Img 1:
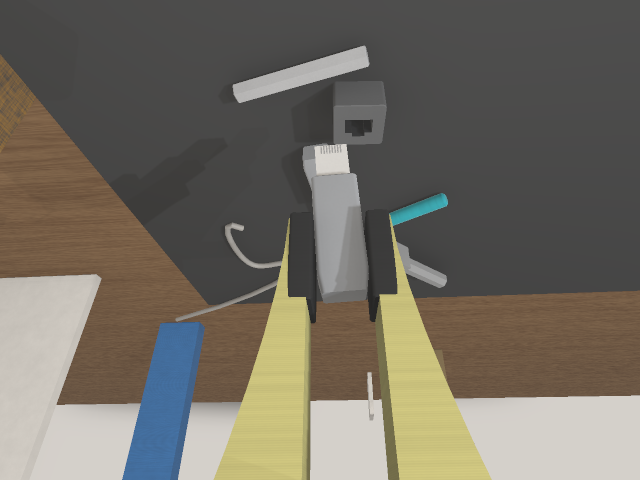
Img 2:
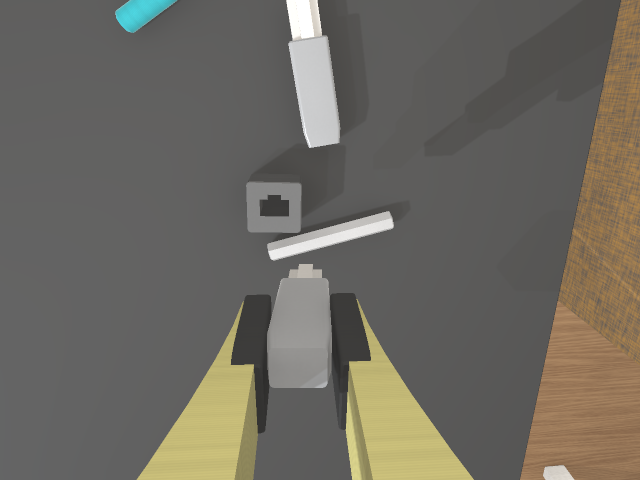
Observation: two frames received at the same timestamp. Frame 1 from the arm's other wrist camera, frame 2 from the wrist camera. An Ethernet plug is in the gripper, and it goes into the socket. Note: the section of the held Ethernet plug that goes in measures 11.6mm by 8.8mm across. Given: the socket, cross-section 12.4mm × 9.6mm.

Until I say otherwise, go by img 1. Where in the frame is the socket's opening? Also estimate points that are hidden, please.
(358, 126)

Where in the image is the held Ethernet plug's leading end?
(330, 150)

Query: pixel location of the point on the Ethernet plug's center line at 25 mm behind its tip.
(336, 207)

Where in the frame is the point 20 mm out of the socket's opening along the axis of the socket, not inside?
(361, 158)

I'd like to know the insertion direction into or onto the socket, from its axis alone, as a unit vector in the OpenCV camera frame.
[0.00, -0.83, 0.56]

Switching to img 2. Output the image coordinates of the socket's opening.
(274, 208)

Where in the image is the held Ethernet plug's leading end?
(306, 277)

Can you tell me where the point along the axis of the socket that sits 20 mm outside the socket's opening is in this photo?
(272, 223)

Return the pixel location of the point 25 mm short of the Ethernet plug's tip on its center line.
(303, 307)

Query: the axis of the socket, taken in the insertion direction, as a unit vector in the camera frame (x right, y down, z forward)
[-0.08, -0.34, 0.94]

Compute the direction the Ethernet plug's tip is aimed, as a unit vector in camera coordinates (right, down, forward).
[-0.02, -0.24, 0.97]

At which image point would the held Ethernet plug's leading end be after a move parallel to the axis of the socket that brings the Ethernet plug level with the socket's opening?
(303, 244)

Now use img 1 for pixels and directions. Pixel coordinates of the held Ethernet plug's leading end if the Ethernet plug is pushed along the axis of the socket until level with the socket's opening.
(329, 95)

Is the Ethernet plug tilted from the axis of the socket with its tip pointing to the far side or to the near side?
near side

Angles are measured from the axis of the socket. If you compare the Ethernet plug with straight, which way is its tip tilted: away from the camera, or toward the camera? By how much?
Toward the camera, 6 degrees

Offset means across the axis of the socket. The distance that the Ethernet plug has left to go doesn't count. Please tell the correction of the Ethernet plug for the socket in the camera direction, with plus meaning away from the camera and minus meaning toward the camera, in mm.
+17.6 mm

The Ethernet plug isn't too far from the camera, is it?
No, it isn't.

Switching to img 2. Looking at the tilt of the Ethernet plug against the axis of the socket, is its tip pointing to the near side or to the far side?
far side

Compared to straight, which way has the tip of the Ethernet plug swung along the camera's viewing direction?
Away from the camera

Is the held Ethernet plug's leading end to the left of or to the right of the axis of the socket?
right
